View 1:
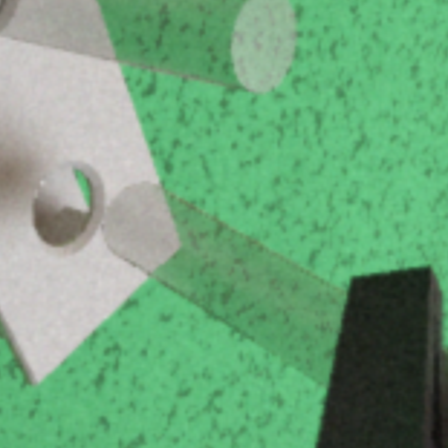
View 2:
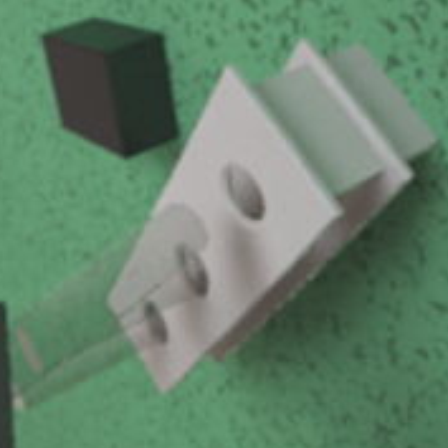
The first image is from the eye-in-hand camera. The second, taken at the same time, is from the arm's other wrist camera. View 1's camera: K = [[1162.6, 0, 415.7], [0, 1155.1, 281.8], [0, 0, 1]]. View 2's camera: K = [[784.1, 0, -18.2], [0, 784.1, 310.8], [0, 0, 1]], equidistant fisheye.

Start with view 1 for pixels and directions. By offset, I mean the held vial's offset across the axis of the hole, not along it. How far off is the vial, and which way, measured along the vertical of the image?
1.2 mm toward the top

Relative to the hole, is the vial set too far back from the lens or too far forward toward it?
Too far forward toward the lens, 1.4 mm.

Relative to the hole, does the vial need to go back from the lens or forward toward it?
Back from the lens, 1.4 mm.

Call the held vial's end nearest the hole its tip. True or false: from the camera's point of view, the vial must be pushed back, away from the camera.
True

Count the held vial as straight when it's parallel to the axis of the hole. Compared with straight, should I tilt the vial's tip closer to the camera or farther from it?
Closer to the camera.

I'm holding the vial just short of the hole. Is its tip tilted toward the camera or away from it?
Away from the camera.

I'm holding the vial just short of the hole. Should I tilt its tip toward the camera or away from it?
Toward the camera.

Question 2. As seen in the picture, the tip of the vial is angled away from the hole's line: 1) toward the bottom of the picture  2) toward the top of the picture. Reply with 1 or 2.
2

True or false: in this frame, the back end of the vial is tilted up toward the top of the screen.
False

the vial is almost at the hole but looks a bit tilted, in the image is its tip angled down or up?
its tip is angled up.
